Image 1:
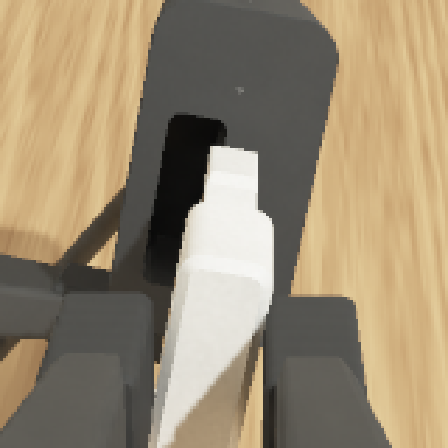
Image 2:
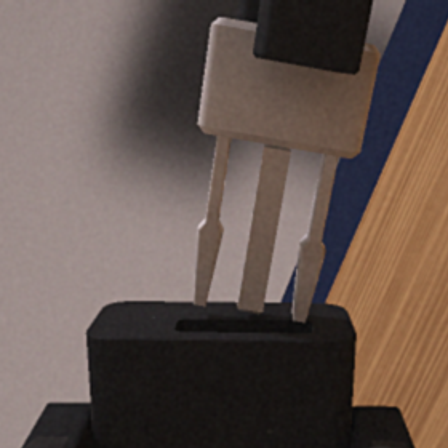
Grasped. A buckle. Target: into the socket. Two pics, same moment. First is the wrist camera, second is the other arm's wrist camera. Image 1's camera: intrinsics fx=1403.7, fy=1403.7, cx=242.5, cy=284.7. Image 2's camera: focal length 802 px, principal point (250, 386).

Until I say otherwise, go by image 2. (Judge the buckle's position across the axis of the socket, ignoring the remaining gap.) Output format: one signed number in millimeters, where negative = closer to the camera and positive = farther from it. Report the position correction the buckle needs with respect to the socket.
-4.6

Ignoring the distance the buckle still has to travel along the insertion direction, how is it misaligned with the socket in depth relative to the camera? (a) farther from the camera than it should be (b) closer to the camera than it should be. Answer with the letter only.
a

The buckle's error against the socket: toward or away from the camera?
Away

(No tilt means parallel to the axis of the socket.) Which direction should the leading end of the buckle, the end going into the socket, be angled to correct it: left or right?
right

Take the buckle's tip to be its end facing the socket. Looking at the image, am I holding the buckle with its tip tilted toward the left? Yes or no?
Yes

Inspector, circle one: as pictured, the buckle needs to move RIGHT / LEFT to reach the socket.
Left

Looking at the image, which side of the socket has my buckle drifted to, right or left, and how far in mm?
Right, 0.8 mm

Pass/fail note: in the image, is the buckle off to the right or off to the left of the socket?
Off to the right
